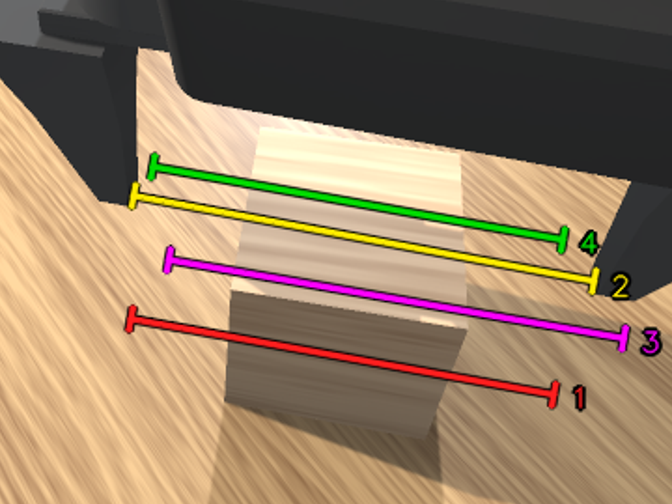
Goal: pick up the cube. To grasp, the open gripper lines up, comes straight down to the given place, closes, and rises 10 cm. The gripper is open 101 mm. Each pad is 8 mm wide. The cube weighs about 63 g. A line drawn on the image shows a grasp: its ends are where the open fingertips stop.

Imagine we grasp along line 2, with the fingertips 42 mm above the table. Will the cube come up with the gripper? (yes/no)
yes
